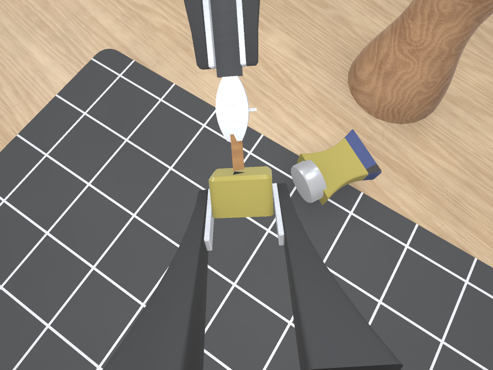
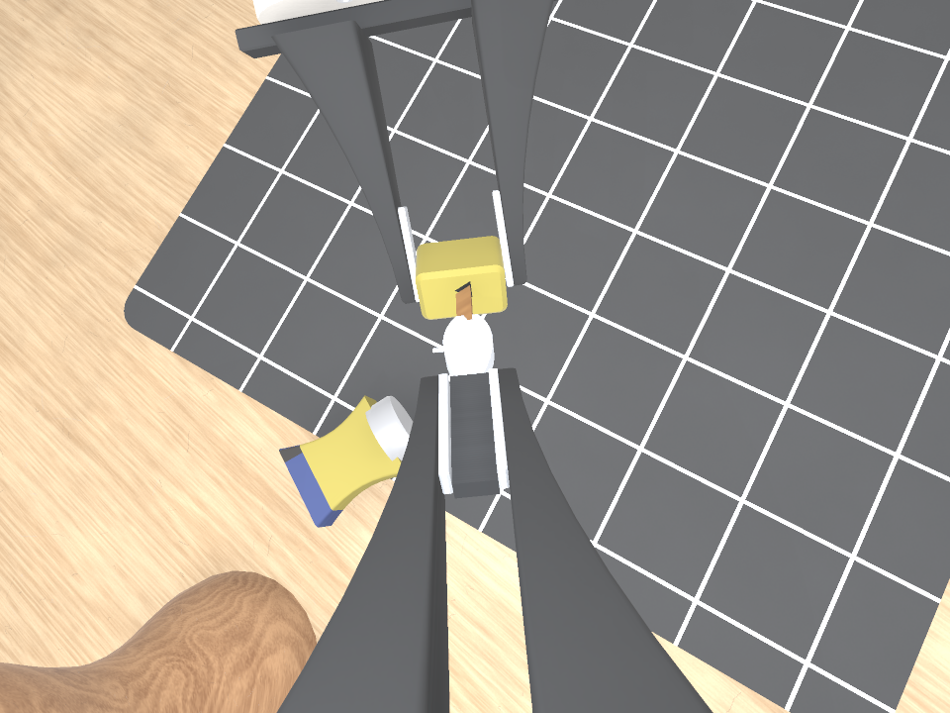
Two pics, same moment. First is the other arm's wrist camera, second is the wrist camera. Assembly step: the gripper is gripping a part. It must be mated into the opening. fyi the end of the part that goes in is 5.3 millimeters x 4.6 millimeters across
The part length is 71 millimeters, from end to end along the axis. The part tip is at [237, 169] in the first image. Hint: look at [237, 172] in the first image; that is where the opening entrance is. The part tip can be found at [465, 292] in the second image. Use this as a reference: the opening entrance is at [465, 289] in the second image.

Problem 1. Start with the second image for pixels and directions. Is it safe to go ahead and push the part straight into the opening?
Yes. It's lined up and straight, so push it straight in.
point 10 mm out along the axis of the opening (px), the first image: [235, 149]
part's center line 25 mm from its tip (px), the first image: [232, 110]
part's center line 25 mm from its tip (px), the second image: [468, 347]
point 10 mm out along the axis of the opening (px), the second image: [466, 310]
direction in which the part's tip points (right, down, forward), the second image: [-0.04, -0.66, 0.75]
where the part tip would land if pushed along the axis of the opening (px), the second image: [465, 289]
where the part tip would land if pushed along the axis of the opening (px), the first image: [237, 172]
